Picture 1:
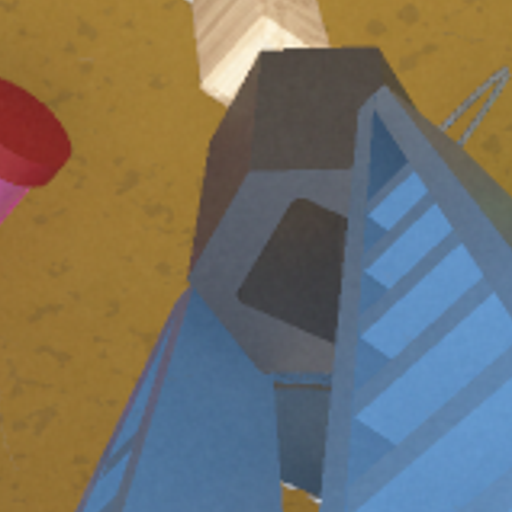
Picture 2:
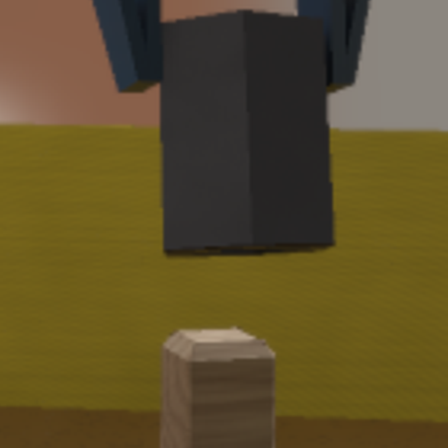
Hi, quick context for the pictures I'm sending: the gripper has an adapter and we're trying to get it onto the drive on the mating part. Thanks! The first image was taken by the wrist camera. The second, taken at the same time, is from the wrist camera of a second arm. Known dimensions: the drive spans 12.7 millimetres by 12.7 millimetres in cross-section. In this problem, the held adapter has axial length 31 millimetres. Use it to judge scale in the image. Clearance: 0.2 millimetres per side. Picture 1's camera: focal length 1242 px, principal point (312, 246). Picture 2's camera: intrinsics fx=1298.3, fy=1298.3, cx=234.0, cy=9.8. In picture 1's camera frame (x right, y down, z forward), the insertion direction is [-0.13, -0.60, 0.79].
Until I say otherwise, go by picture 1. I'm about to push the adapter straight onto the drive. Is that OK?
Not yet. Tilt the adapter's back end 6° to the right and 8° away from the viewer, pivoting on its leading end. Turn it 12° clockwise, as seen from its back end. Shift the adapter 4.6 mm to the left and 1.5 mm toward the viewer. Then guide it straight on.
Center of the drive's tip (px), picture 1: (270, 85)
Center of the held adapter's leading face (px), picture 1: (321, 138)
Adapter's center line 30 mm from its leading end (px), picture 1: (324, 269)
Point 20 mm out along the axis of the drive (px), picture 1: (289, 174)
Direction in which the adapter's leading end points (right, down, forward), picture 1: [0.00, -0.50, 0.87]
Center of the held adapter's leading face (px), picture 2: (247, 251)
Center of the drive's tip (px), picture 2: (218, 335)
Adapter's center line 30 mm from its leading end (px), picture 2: (238, 38)
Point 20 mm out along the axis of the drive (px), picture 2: (220, 190)
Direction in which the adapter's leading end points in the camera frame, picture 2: [0.04, 0.97, -0.23]
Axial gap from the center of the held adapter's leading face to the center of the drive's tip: 11.9 mm
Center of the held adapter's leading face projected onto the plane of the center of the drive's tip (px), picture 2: (246, 339)
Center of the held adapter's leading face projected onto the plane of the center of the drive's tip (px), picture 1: (308, 88)
